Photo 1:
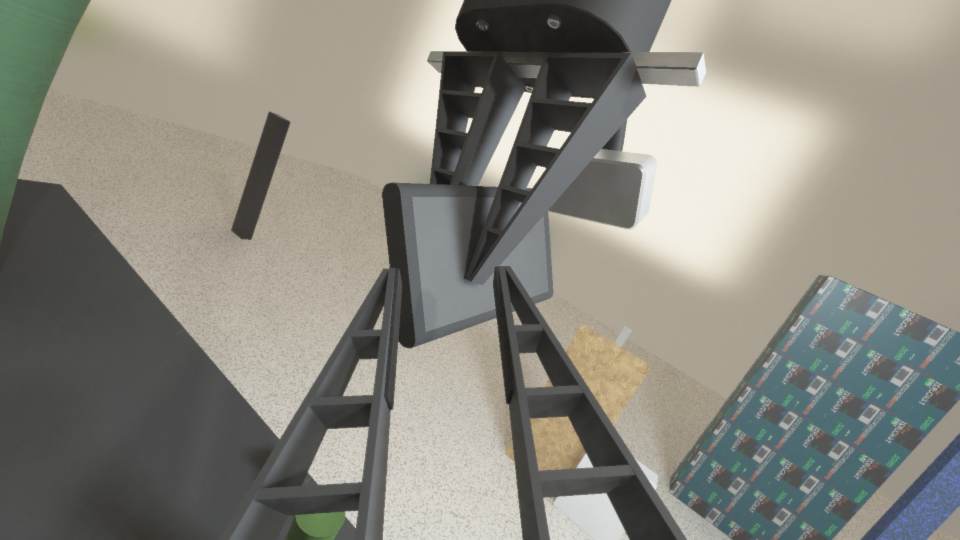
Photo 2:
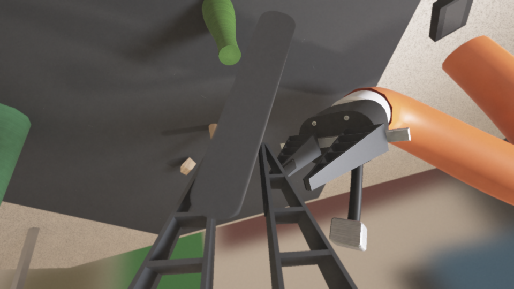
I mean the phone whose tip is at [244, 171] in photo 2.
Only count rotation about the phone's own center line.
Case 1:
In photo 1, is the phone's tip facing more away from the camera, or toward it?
toward
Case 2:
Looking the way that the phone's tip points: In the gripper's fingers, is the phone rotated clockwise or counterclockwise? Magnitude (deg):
clockwise, 19.1°
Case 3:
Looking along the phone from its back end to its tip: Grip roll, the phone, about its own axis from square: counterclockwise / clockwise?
clockwise
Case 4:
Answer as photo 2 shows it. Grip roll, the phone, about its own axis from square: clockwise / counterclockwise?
clockwise
